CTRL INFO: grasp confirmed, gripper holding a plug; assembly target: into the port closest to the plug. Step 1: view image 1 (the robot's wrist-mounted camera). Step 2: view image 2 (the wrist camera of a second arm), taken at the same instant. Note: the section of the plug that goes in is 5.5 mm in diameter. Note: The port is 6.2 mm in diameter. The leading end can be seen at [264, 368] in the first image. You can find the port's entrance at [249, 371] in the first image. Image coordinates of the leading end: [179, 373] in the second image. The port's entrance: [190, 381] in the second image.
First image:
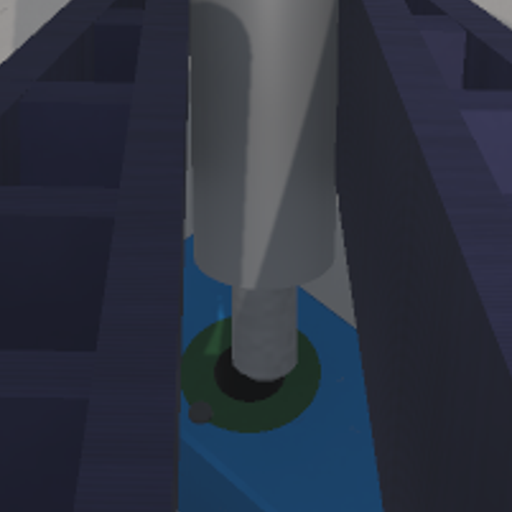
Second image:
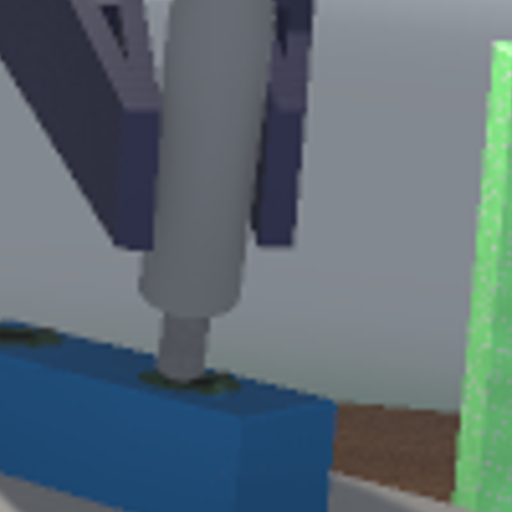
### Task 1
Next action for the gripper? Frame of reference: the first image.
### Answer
Tilt the plug's back end 2 degrees to the left and 21 degrees toward the viewer, pivoting on its leading end. Move the plug 1.3 mm to the left. Then slide it straight in.

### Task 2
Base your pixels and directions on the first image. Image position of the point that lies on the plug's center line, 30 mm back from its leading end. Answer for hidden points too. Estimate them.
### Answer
[263, 39]

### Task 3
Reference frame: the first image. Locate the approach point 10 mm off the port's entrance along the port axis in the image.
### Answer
[245, 297]

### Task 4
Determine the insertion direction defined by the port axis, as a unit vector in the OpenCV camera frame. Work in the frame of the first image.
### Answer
[0.06, 0.77, 0.63]

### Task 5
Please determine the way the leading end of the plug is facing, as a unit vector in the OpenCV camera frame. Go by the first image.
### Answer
[0.02, 0.95, 0.31]

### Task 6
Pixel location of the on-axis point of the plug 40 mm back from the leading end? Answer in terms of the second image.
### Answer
[216, 61]

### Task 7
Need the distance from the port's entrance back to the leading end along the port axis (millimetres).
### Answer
0.8 mm

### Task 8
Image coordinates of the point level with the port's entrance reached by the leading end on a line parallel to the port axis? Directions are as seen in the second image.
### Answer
[179, 380]

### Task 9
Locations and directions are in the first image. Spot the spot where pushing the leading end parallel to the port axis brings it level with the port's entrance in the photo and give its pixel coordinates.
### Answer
[264, 374]

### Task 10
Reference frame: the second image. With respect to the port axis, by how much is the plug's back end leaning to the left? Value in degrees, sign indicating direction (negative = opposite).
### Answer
-1
